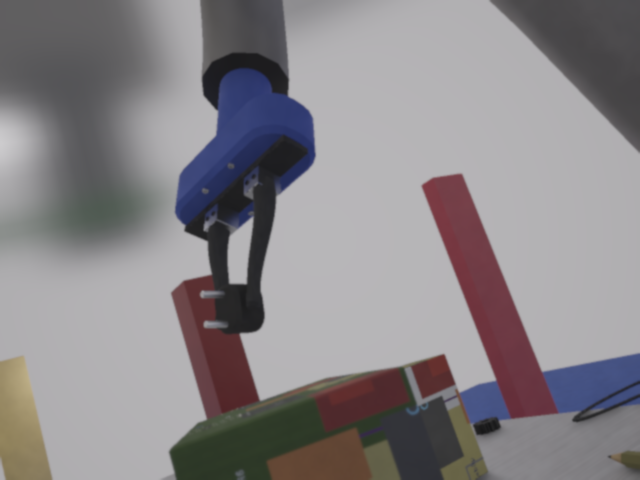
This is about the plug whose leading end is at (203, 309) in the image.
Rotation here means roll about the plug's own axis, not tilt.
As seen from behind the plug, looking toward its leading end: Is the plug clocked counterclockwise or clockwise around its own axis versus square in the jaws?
Counterclockwise

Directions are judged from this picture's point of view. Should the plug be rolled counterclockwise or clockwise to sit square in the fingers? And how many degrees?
Counterclockwise, 13°
